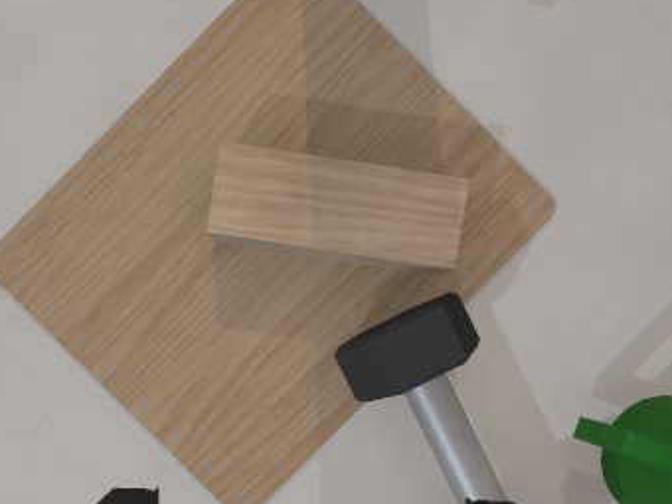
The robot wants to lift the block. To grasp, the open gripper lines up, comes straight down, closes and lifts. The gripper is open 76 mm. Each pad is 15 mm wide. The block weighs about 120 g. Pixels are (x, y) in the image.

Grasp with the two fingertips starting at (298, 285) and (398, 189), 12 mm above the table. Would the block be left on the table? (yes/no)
yes
